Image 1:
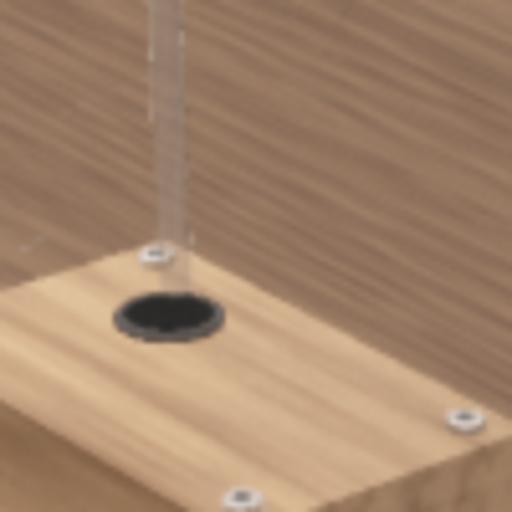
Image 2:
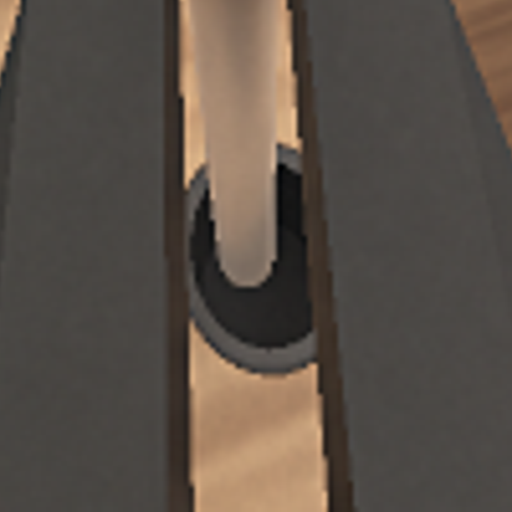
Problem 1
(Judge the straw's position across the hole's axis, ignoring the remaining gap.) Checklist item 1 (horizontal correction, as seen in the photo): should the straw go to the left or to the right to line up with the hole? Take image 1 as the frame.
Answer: Left

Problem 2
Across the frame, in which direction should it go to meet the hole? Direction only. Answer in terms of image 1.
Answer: left

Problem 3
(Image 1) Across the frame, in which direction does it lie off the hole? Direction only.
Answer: right

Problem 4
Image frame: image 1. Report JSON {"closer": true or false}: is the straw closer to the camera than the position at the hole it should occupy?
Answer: {"closer": true}

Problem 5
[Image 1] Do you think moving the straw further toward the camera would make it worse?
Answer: Yes
